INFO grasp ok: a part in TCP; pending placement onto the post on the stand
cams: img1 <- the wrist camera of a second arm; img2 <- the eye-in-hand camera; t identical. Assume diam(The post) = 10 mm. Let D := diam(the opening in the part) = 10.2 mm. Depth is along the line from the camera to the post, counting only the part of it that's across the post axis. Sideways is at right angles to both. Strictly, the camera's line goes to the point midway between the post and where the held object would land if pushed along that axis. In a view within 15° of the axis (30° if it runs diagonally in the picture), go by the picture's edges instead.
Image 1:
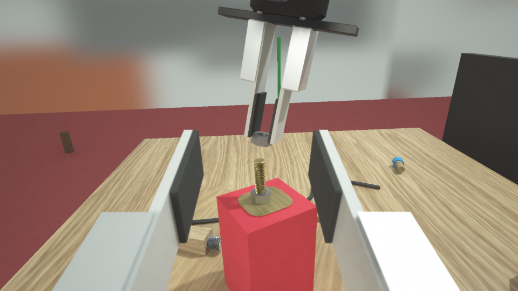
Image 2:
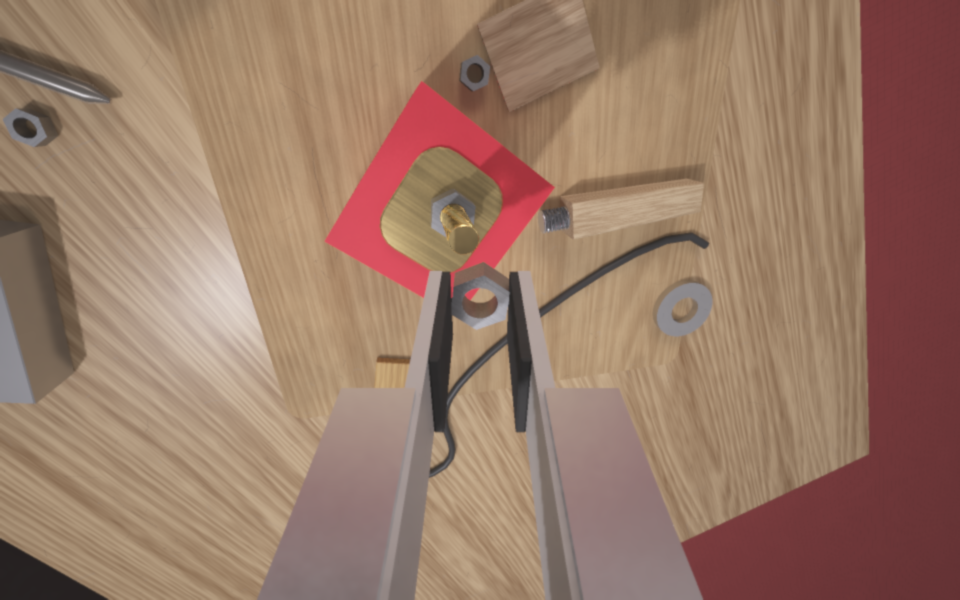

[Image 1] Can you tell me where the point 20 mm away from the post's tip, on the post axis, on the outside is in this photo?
(258, 138)
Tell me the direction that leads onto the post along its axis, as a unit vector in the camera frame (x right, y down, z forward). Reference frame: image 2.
[-0.17, -0.41, 0.89]
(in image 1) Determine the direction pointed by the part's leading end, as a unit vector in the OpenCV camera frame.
[-0.17, 0.93, 0.34]
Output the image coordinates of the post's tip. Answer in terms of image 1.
(259, 160)
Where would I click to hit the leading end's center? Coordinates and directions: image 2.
(479, 288)
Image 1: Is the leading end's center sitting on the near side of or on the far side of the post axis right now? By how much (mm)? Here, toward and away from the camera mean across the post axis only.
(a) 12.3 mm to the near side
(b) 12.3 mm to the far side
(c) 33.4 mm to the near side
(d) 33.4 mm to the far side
b
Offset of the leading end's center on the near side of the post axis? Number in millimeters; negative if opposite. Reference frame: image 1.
-12.3
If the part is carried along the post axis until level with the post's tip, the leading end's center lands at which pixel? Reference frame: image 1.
(261, 154)
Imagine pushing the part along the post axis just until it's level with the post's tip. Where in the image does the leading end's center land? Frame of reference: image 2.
(474, 275)
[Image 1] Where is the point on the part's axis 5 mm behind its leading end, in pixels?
(262, 138)
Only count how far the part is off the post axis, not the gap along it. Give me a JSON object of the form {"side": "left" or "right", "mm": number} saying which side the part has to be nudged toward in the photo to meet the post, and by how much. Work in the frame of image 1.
{"side": "left", "mm": 2.1}
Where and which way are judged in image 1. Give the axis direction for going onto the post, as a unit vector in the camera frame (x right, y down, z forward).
[0.04, 0.92, 0.39]
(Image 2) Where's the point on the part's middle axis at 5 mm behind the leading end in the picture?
(479, 297)
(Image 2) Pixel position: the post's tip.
(464, 240)
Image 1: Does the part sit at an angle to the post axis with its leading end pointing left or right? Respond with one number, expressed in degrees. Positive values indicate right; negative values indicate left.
-12
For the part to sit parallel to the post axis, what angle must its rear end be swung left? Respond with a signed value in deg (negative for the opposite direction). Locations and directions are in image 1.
12
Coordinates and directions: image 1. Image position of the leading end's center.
(261, 143)
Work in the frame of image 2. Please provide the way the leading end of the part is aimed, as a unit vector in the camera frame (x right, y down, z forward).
[0.00, -0.53, 0.85]
